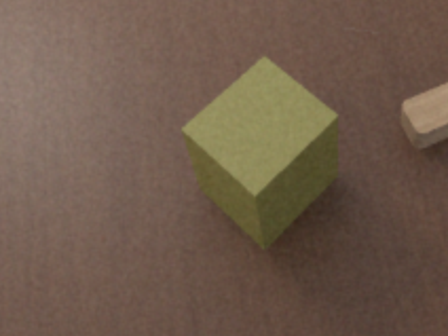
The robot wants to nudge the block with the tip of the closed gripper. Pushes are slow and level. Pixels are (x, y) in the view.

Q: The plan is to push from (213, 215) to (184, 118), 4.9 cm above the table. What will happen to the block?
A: It slides, and turns clockwise by about 20° (seen from above).
